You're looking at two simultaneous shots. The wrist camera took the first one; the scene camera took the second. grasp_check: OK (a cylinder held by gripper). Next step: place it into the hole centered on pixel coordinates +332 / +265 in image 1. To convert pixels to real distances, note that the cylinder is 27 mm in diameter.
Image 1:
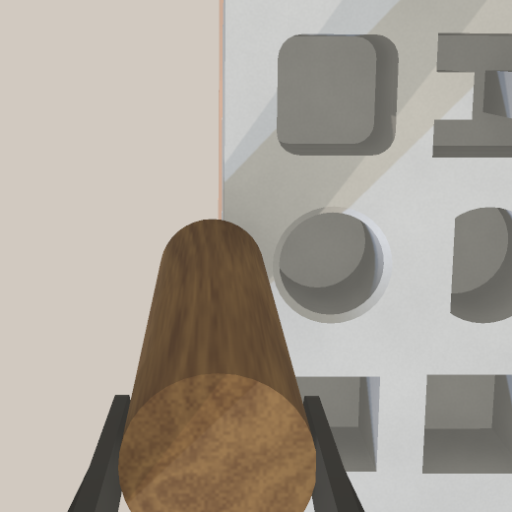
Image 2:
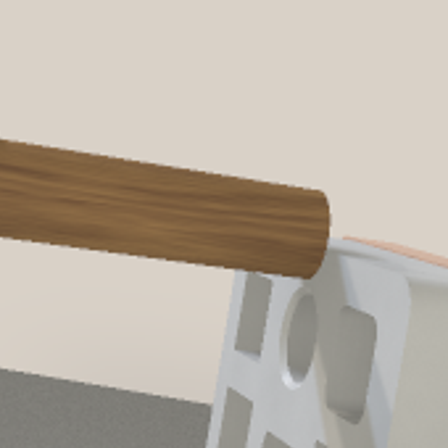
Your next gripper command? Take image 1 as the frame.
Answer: Shift the cylinder 31.2 mm right and 1.1 mm up in the image. Then push it straight in.
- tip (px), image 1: [212, 270]
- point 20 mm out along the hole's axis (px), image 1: [343, 284]
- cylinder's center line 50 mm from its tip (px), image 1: [213, 326]
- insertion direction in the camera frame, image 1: [-0.01, -0.19, 0.98]
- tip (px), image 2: [312, 234]
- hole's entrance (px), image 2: [297, 337]
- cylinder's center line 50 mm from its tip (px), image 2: [151, 210]
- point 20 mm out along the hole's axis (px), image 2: [234, 330]
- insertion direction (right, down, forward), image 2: [0.91, 0.13, 0.40]
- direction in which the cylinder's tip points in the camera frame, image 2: [0.91, 0.13, 0.40]
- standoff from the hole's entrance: 0.1 mm
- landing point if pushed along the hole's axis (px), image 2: [313, 235]
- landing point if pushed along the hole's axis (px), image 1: [212, 270]
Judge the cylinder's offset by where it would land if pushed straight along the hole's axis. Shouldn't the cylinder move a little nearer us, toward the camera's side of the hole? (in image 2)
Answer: No
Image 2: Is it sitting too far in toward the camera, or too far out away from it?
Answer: Too far in toward the camera
